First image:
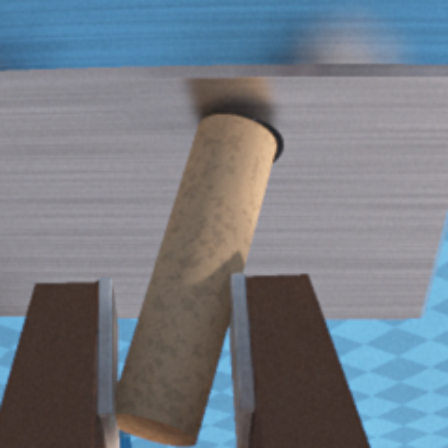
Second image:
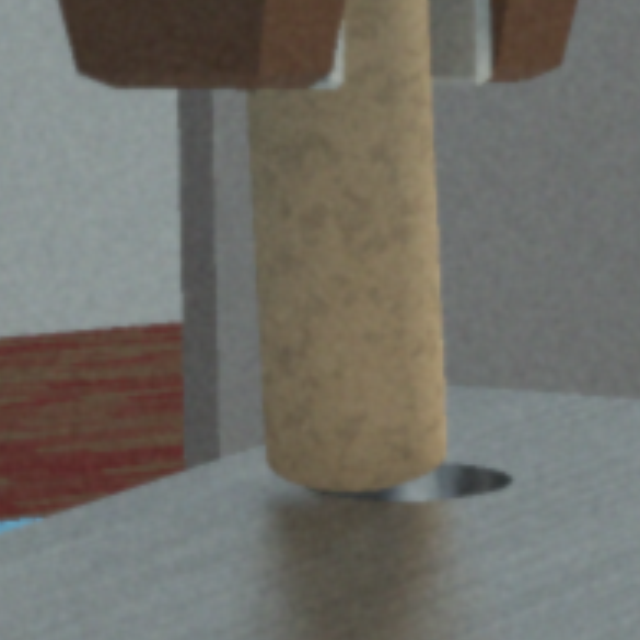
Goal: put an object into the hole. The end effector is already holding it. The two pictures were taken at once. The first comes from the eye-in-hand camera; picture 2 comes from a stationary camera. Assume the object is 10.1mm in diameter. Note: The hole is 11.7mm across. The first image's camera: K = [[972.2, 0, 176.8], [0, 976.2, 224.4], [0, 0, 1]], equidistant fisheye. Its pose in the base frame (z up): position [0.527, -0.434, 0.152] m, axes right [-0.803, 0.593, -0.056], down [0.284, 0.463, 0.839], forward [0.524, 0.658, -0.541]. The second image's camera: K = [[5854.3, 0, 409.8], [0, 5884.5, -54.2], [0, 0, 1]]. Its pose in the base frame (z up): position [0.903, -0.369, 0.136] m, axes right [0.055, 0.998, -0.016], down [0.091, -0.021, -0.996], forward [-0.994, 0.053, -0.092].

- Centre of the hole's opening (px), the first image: [238, 145]
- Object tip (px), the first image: [236, 138]
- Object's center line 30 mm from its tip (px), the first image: [172, 361]
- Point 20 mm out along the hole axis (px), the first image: [234, 282]
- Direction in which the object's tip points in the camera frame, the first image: [0.26, -0.86, 0.43]
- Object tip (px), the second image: [356, 453]
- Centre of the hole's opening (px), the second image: [408, 481]
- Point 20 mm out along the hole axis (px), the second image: [402, 121]
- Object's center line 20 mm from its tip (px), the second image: [339, 115]
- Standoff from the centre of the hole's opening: 1.3 mm
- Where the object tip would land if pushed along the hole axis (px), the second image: [356, 477]
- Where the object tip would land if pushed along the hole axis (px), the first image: [236, 129]
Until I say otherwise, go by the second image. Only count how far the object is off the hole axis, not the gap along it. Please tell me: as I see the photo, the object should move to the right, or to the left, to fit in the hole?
To the right
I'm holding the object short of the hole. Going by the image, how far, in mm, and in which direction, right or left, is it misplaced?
2.8 mm, left
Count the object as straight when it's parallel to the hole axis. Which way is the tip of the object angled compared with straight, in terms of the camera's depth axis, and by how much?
Away from the camera, 13.6°
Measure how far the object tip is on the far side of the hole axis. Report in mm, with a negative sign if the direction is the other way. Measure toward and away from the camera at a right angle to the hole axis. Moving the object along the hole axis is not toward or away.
1.4
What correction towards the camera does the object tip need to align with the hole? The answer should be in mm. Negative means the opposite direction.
1.4
